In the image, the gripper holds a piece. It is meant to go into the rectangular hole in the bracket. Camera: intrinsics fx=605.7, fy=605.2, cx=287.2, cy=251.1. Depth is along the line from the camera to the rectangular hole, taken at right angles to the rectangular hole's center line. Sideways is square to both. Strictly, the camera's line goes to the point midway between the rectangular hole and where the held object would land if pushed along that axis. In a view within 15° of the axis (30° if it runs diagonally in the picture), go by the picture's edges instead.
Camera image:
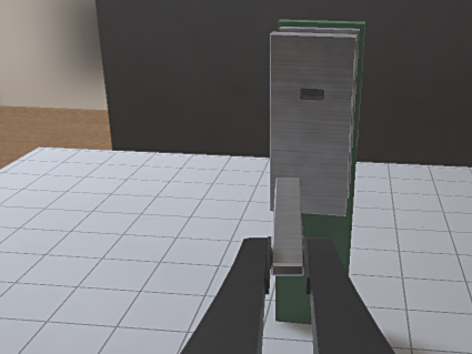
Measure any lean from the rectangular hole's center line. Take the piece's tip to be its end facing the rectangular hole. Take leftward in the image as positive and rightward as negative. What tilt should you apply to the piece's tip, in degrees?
-7°
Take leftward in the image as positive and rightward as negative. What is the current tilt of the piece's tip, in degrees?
7°
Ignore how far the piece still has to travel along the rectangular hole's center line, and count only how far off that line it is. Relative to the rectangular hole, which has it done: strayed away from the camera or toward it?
away
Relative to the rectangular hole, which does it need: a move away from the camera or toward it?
toward
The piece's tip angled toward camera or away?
away
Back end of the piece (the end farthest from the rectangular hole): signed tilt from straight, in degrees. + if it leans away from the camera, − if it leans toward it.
-4°
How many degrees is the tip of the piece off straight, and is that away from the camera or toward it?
4°, away from the camera
